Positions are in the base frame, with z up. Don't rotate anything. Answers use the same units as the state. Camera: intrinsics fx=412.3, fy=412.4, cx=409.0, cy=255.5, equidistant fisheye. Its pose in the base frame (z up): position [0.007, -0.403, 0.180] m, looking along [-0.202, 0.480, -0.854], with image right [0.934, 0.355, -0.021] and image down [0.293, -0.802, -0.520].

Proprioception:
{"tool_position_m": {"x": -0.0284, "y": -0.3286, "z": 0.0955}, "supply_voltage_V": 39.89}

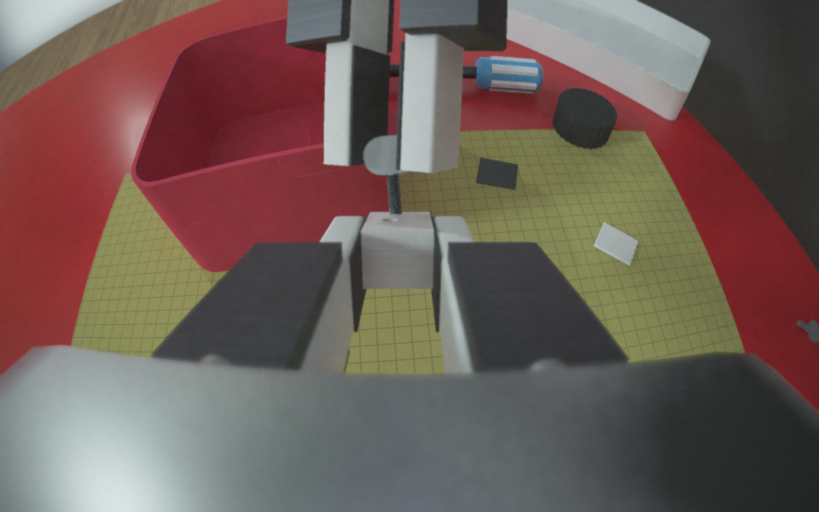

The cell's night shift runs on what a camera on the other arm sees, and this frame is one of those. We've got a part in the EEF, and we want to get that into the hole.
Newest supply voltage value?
39.89 V
